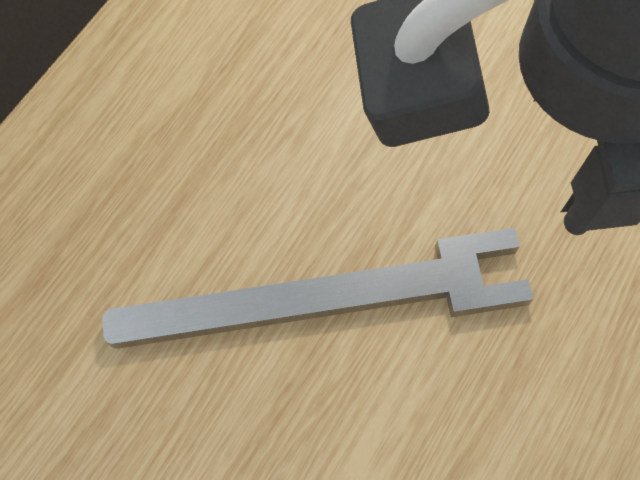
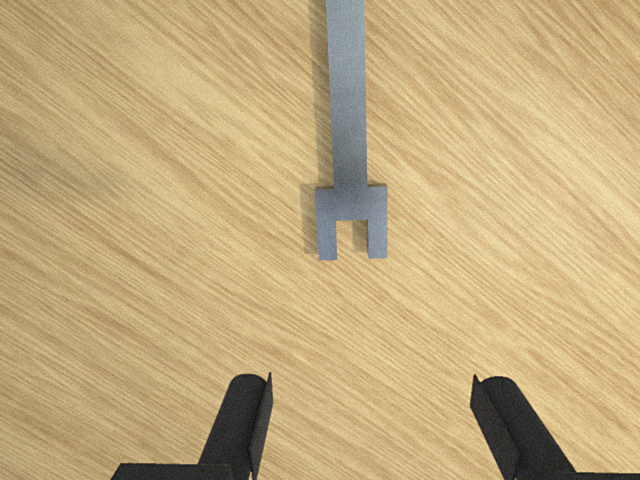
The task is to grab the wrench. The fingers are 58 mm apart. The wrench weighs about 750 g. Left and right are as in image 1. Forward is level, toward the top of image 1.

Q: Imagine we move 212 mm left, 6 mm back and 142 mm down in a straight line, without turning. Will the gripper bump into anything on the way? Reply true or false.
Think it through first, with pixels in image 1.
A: Path of the gripper's tip: (558, 154) to (158, 267)
Height above the table: 179 mm to 37 mm
Nothing is in the way.
Answer: false
